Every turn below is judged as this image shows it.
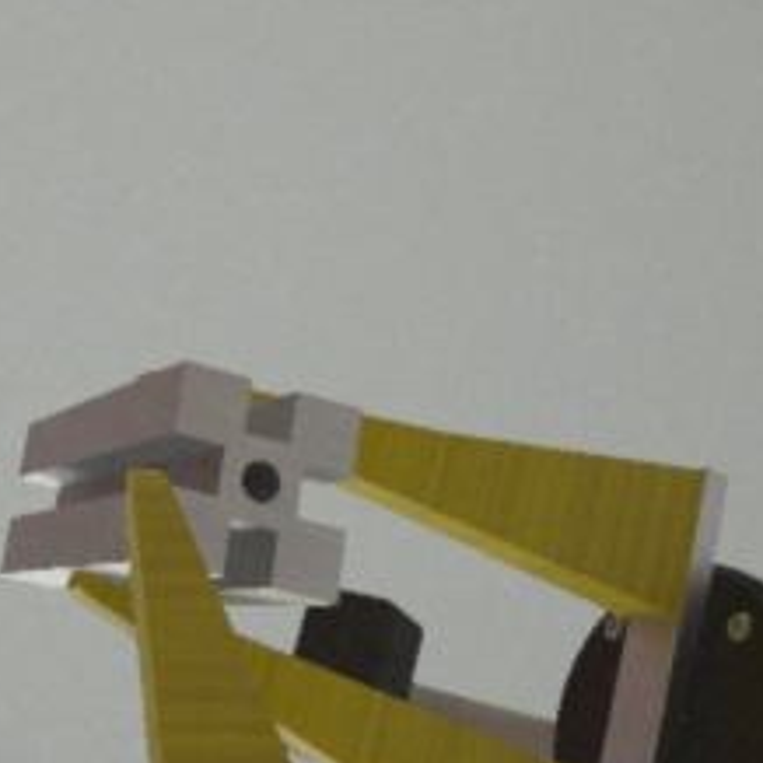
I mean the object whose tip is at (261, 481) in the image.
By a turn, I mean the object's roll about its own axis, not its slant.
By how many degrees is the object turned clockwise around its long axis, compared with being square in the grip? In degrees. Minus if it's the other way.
-9
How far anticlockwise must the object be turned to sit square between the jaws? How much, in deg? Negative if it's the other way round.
-9
